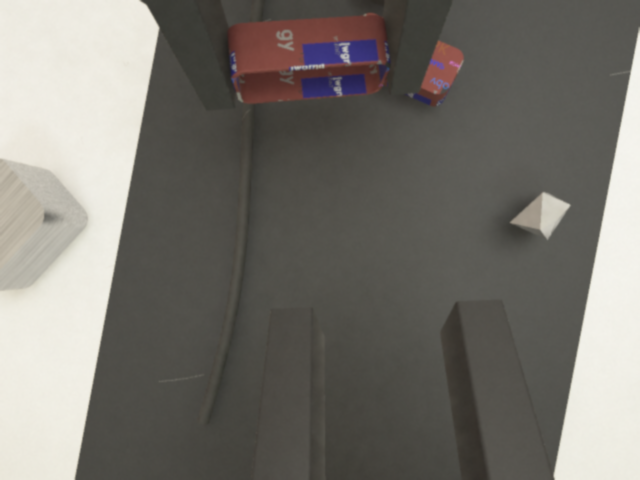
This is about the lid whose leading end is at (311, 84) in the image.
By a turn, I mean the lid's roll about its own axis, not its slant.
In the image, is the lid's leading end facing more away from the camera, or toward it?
Toward
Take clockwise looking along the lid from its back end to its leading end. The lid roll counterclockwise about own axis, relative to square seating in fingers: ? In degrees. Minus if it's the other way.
4.8
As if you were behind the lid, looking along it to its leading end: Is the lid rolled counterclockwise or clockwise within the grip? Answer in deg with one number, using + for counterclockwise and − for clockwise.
4.8
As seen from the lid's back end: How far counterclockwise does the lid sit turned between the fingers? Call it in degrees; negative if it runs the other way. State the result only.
4.8
